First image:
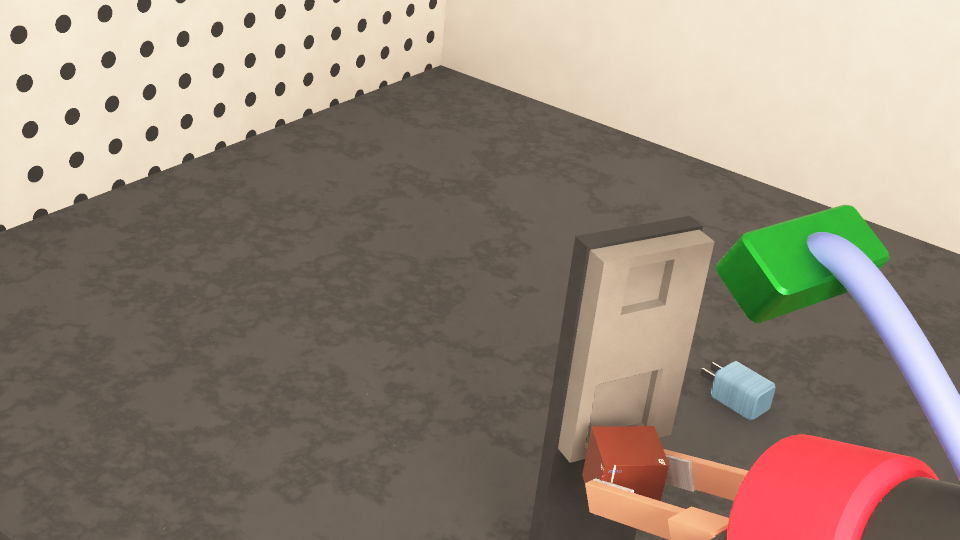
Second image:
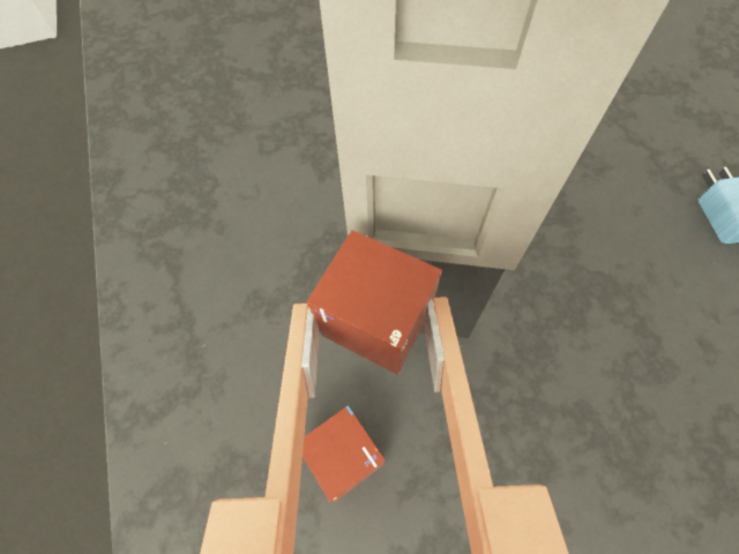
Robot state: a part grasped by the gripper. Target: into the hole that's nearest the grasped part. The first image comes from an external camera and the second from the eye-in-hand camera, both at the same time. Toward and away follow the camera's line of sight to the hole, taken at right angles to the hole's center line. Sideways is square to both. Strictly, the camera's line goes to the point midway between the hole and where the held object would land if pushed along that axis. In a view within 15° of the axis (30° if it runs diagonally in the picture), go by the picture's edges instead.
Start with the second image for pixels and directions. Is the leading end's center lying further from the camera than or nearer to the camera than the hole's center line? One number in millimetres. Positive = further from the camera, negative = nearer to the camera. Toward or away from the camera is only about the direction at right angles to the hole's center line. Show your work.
The second image: leading end at (394,271), hole at (428,220)
The first image: leading end at (617,450), hole at (623,408)
Let g be the gap along the axis, d the offset away from the second image's camera, and s the offset to the right in the second image
s ≈ -9.6 mm
In the second image it looks 19.4 mm out along the axis: 0.83 g + 0.56 d + 0.02 s = 19.4
In the first image it looks -17.4 mm across the axis (right is positive): -0.66 d + 0.76 s = -17.4
Solving: g = 13.3 mm, d = 15.3 mm
So: 15.3
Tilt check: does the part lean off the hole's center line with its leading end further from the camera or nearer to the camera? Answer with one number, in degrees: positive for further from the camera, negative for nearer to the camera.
-1
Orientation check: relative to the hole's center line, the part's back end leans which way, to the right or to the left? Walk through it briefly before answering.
Leading end at (394,271)
20 mm back along its center line: (369,316)
If it were straight, that would be at (388,322)
The difference has a component of 19.5 px to the left
At about 2.87 px/mm, that's 19.5 / 2.87 = 6.8 mm
Its back end leans asin(6.8 / 20) = 20° that way, so its leading end points to the right
So: left
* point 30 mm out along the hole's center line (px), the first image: (656,442)
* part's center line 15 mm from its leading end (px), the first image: (624,470)
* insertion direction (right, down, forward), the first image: [-0.45, -0.49, 0.74]
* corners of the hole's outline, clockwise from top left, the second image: (371,179), (497,191), (474,254), (373,243)
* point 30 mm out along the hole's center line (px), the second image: (420,299)
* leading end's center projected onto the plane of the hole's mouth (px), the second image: (398,240)
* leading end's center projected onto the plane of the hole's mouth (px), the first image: (604,435)
